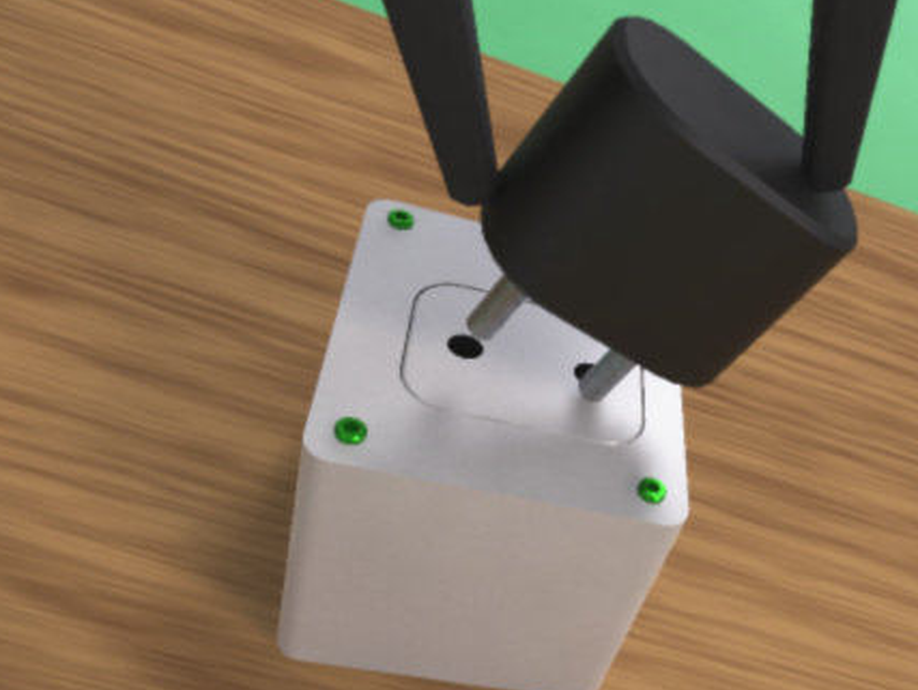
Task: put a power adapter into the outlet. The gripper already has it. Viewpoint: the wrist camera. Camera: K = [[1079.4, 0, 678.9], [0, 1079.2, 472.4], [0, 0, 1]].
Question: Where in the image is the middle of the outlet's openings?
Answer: (529, 361)
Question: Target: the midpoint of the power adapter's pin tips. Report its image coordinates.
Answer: (534, 362)
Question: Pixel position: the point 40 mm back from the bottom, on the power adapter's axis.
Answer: (717, 161)
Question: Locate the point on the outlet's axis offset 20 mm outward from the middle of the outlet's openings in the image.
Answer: (562, 253)
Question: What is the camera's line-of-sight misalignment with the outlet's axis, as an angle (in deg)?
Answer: 50°
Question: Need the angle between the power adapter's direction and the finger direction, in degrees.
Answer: 41°
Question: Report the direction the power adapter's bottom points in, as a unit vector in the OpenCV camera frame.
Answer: [-0.64, 0.57, 0.52]
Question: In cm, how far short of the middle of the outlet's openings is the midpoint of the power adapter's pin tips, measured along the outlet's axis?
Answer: 0.4 cm
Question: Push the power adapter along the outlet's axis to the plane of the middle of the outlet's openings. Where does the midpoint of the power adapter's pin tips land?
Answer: (527, 383)
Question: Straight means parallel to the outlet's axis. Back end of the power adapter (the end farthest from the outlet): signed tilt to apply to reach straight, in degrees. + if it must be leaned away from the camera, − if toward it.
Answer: -5°
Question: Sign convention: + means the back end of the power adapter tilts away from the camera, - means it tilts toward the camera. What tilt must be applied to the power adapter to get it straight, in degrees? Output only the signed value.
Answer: -5
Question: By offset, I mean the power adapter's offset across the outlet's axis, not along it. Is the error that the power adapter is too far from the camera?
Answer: No
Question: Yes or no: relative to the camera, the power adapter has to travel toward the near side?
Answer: No
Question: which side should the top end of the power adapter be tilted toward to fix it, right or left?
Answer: left
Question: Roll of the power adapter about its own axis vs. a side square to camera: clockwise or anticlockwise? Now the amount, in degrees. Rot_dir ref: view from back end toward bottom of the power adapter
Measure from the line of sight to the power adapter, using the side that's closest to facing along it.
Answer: Anticlockwise, 23°
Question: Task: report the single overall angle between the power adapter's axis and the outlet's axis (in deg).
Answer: 21°
